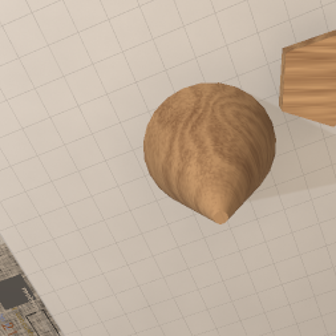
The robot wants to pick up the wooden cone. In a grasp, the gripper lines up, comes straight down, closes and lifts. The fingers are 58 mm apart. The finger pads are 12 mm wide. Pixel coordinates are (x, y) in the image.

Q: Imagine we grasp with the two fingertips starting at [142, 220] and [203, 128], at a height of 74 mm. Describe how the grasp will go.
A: The fingers miss it, and close on air.
